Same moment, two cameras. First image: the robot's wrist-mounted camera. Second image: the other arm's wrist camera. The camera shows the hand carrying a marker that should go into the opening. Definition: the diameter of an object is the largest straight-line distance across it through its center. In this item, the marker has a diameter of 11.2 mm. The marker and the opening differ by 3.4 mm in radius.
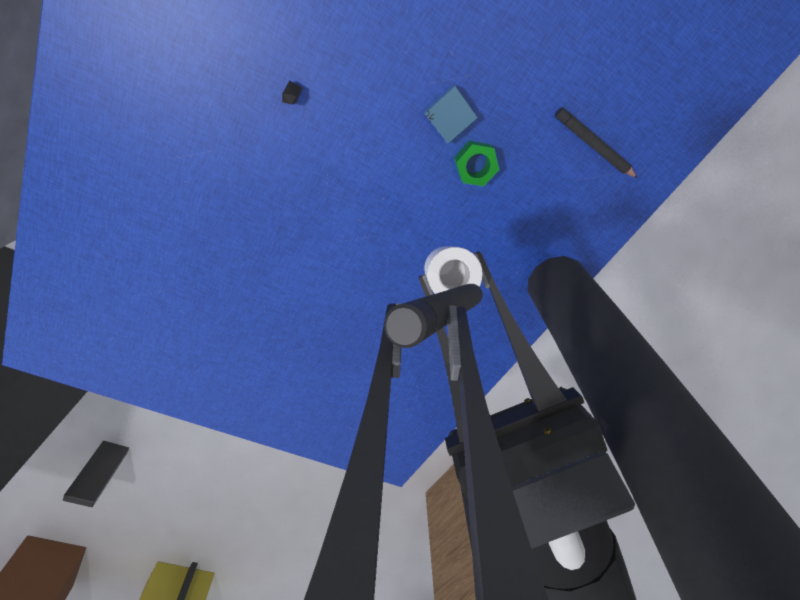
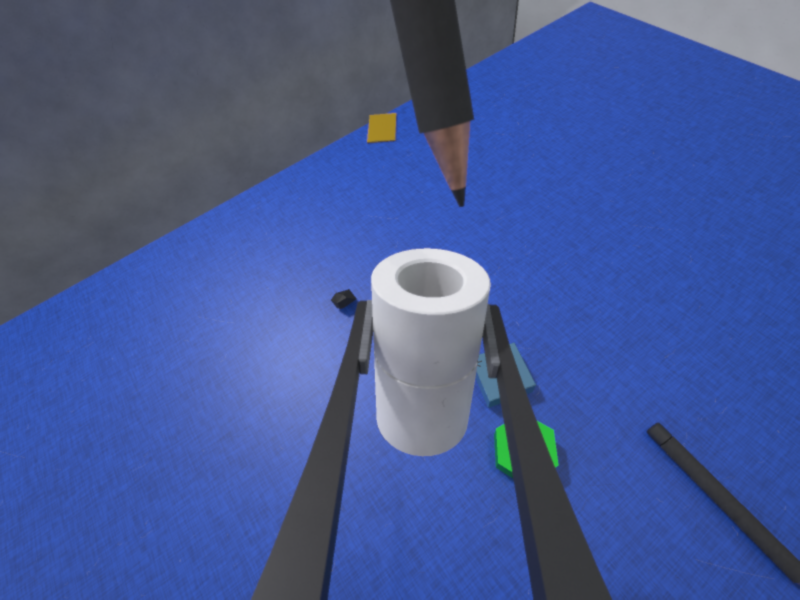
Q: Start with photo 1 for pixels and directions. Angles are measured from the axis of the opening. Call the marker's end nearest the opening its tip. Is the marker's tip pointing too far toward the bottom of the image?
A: Yes
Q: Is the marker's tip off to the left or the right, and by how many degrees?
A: The right, 18°
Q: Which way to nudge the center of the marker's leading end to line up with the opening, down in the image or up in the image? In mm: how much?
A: up, 7.2 mm
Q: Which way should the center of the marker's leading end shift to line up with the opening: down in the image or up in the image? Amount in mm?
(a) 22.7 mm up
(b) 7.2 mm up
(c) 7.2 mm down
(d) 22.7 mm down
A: b
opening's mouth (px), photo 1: x=455, y=274
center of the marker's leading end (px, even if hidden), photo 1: x=476, y=292
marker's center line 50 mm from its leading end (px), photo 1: x=457, y=301
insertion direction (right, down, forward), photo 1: [0.01, -0.11, 0.99]
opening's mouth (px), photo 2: x=430, y=276
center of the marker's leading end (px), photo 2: x=461, y=206
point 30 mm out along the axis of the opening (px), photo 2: x=437, y=166
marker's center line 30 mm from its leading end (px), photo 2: x=431, y=50
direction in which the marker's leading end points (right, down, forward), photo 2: [0.24, 0.88, 0.40]
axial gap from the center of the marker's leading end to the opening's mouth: 24.8 mm
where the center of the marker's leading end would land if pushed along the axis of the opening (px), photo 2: x=452, y=299
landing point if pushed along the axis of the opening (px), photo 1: x=469, y=287
